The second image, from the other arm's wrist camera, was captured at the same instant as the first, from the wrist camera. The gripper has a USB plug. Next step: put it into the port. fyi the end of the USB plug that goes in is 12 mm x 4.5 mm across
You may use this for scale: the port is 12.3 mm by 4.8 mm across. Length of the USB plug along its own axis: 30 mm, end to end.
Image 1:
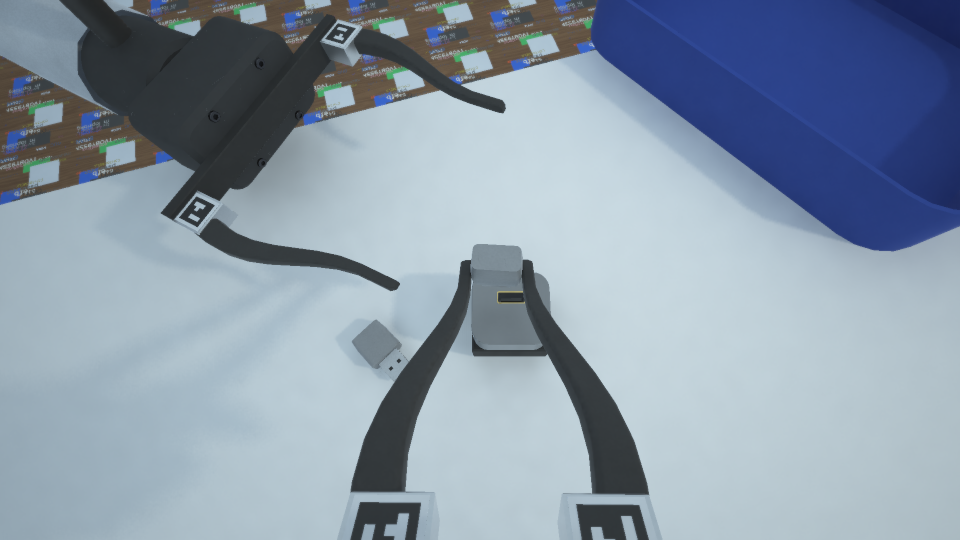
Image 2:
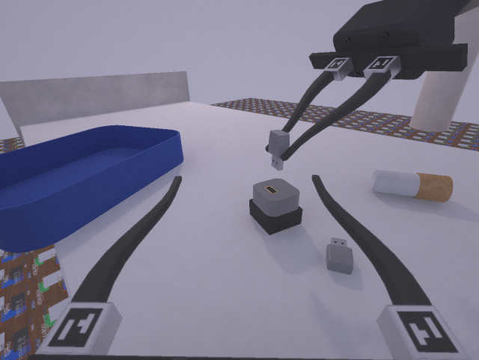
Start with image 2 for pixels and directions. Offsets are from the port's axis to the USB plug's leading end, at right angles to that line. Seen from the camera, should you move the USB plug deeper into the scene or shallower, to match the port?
Deeper
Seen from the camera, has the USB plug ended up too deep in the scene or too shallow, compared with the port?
Too shallow
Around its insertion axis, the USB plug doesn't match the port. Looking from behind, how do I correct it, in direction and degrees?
Counter-clockwise by 4°
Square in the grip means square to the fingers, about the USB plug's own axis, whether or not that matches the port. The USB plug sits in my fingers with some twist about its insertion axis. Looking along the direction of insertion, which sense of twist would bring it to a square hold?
Counterclockwise
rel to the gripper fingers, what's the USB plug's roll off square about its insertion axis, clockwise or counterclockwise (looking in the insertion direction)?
clockwise
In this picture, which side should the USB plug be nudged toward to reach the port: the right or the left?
It should be nudged toward the left.
